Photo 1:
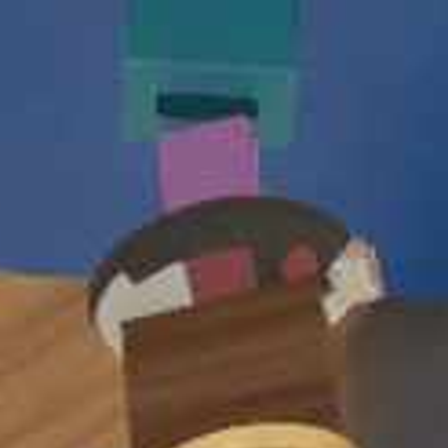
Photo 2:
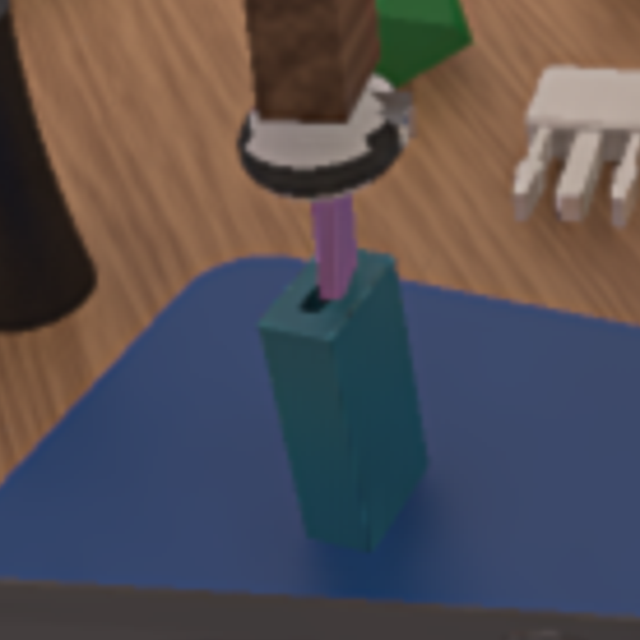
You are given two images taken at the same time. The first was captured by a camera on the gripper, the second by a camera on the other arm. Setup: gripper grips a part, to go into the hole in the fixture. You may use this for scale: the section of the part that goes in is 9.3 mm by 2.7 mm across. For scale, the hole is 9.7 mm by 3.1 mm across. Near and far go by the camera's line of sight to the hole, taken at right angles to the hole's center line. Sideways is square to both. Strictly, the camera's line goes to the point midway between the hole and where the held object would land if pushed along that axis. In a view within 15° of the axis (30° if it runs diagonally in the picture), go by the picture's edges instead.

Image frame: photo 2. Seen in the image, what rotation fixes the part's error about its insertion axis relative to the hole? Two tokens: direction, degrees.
clockwise 17
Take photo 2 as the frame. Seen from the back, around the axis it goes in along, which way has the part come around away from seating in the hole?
Counterclockwise
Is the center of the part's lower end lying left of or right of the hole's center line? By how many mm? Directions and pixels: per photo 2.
right, 1.5 mm
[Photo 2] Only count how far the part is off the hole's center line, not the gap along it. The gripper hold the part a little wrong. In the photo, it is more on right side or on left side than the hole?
Right side
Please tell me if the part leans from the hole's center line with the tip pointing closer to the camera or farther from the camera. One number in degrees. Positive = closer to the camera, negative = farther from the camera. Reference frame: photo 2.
6
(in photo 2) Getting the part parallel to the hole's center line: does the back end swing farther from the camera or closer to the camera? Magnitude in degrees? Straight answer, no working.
closer, 6 deg
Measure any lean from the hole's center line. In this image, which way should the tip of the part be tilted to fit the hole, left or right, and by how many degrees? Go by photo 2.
Right, 4 degrees
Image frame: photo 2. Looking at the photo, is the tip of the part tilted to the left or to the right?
To the left.
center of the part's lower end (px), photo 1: (205, 134)
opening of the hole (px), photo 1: (207, 108)
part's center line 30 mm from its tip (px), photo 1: (235, 373)
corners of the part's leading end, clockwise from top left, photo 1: (157, 136), (247, 113), (253, 133), (164, 156)
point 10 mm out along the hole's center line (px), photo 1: (202, 180)
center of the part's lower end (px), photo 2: (339, 279)
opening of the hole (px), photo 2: (327, 287)
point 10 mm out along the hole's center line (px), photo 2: (315, 221)
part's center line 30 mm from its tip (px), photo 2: (318, 52)
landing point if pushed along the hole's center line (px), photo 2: (341, 290)
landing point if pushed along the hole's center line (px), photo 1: (206, 123)
